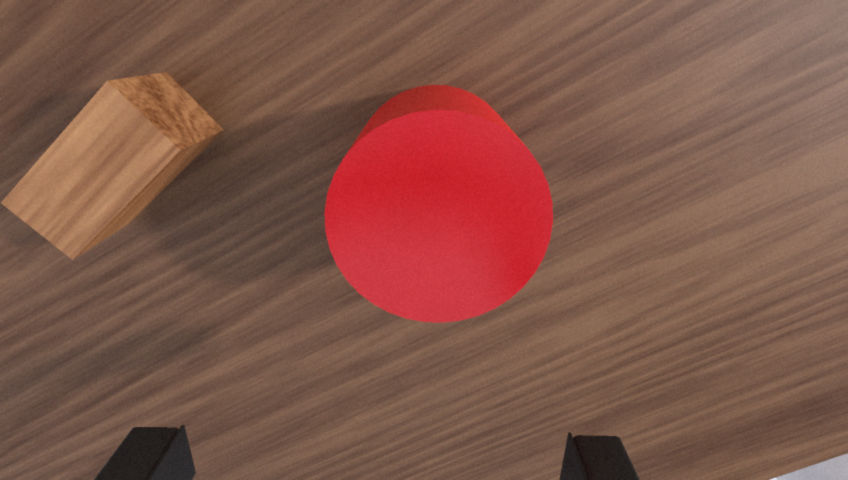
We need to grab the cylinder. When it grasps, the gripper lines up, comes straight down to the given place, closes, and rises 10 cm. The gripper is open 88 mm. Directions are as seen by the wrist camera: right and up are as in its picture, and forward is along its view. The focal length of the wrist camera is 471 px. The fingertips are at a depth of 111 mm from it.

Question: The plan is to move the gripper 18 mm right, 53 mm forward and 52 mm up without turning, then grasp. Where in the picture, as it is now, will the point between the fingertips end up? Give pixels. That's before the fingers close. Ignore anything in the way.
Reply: (444, 233)

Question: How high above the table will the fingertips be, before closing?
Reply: 32 mm

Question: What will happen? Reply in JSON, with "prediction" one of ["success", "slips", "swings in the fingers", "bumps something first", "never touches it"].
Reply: {"prediction": "success"}
